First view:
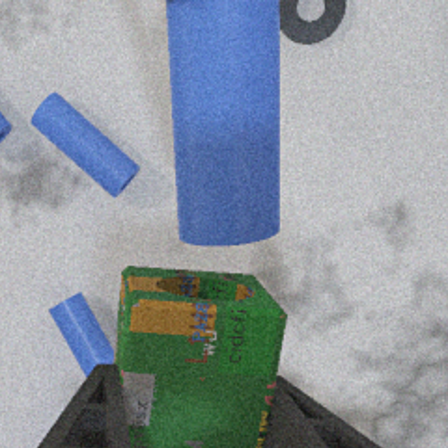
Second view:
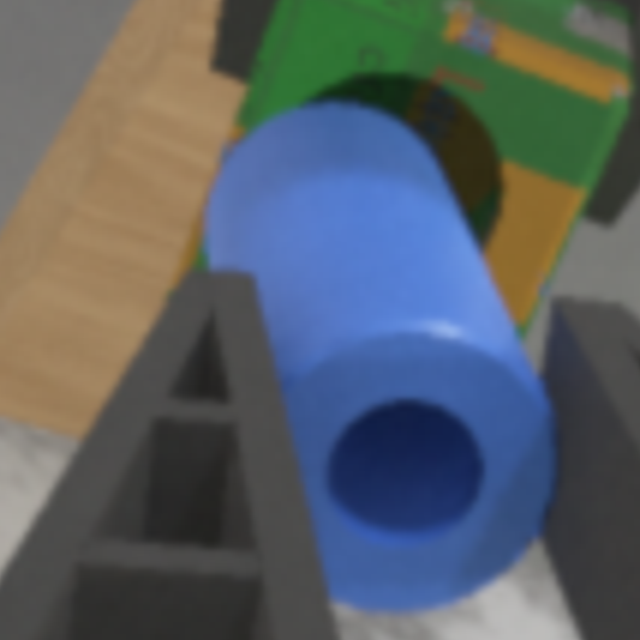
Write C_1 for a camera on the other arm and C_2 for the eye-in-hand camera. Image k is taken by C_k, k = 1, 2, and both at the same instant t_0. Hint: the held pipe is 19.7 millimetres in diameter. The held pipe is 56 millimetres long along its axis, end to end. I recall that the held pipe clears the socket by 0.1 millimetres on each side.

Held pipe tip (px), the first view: (228, 232)
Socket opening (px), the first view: (205, 288)
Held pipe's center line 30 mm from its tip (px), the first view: (223, 70)
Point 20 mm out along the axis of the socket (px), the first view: (218, 186)
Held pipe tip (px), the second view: (326, 224)
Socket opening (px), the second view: (384, 189)
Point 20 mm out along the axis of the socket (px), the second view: (360, 259)
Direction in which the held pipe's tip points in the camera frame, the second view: [0.04, -0.41, 0.91]
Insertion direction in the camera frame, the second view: [0.23, -0.41, 0.88]
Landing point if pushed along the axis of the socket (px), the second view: (341, 187)
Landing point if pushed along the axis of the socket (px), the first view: (220, 287)
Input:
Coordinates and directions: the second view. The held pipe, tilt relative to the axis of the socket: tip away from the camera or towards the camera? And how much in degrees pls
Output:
Away, 4°
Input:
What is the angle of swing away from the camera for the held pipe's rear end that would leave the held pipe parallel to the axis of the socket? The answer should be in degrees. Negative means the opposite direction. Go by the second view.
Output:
4
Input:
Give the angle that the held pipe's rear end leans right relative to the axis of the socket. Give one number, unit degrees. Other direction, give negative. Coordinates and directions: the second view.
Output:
11
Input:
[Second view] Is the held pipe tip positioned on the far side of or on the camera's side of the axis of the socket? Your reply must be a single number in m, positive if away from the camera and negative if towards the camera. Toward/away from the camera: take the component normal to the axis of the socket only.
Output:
0.001
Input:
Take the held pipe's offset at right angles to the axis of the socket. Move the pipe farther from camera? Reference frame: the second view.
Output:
No
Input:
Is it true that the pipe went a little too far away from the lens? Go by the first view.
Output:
Yes
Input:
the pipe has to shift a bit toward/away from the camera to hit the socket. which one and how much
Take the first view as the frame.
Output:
toward, 2 mm
